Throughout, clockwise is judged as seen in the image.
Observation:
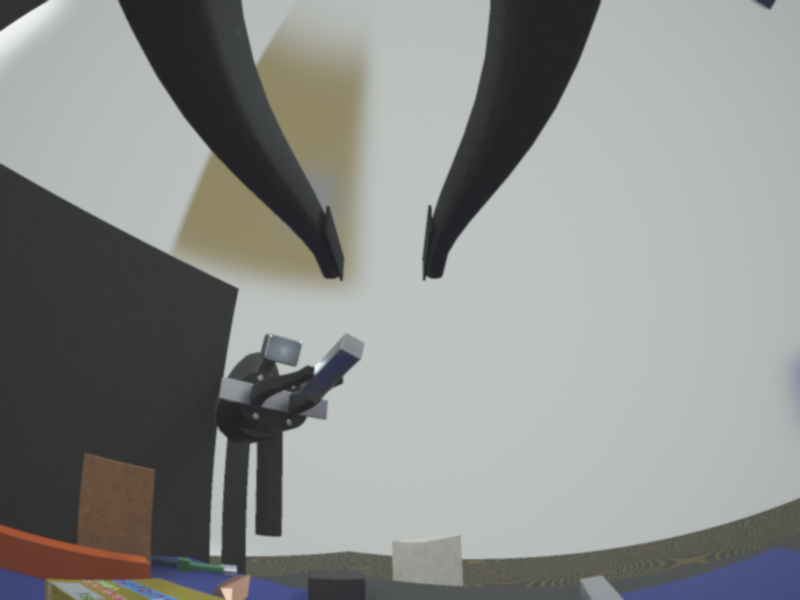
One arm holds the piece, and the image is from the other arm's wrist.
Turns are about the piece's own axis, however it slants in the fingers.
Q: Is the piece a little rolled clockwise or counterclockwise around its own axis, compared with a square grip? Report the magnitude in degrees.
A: Clockwise, 17°
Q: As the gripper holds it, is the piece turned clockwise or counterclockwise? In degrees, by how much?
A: Clockwise, 17°
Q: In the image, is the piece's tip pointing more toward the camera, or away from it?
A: Toward
